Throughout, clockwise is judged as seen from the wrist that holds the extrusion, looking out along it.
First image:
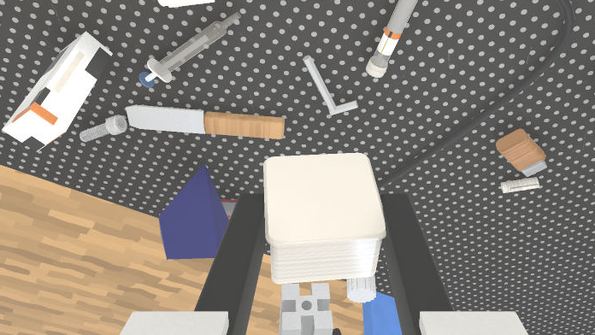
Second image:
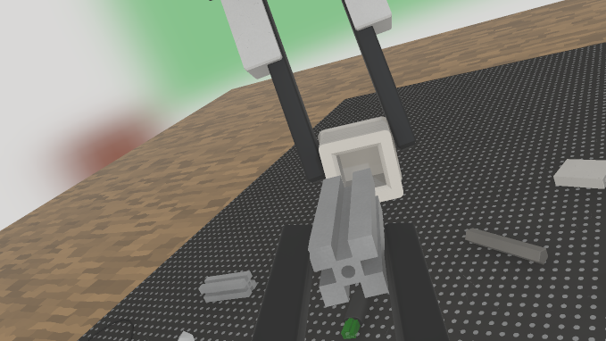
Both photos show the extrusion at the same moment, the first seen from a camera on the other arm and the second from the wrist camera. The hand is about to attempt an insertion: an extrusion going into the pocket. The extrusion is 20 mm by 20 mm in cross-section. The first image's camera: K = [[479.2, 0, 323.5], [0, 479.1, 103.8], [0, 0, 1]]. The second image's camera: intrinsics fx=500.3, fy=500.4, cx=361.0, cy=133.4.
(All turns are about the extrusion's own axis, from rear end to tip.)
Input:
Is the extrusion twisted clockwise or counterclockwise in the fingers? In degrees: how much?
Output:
Counterclockwise, 15°
